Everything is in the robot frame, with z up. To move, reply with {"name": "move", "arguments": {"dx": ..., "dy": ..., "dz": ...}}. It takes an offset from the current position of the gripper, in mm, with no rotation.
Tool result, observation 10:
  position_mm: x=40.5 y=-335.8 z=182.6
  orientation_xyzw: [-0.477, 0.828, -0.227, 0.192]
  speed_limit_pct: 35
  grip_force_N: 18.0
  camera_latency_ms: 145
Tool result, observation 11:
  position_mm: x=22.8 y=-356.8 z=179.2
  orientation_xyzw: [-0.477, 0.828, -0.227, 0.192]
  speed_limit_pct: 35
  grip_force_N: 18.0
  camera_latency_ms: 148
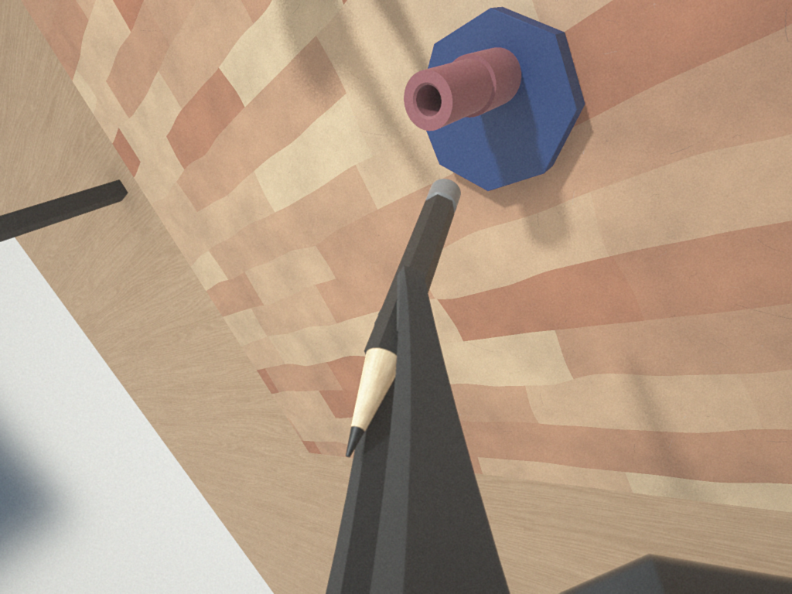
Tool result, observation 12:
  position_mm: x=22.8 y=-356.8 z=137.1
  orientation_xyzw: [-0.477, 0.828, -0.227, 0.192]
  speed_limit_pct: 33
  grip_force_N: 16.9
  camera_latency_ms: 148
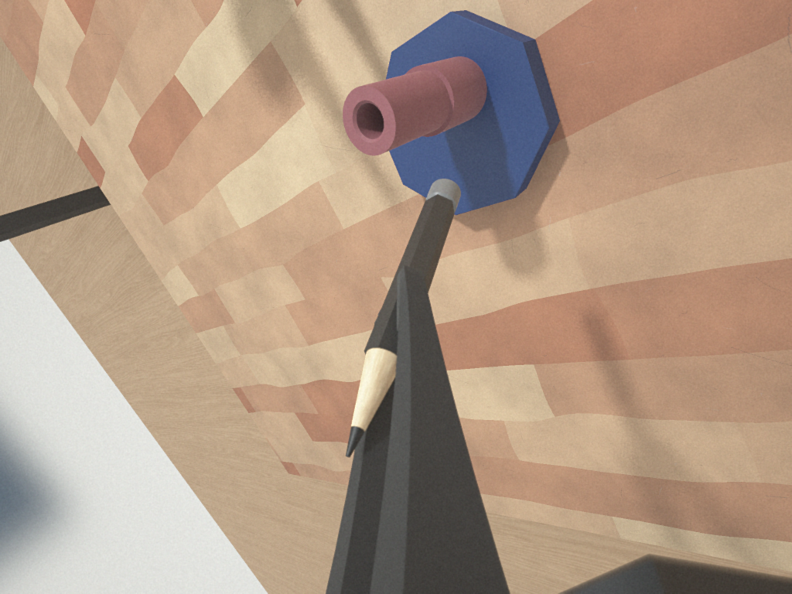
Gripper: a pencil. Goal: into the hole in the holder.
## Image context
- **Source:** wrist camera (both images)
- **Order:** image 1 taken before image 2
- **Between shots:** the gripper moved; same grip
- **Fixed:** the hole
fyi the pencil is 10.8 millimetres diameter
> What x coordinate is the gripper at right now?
22.8
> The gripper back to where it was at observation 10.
{"name": "move", "arguments": {"dx": 17.7, "dy": 21.0, "dz": 45.5}}
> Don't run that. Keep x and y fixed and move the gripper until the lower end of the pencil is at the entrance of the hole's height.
{"name": "move", "arguments": {"dx": 0.0, "dy": 0.0, "dz": -2.7}}
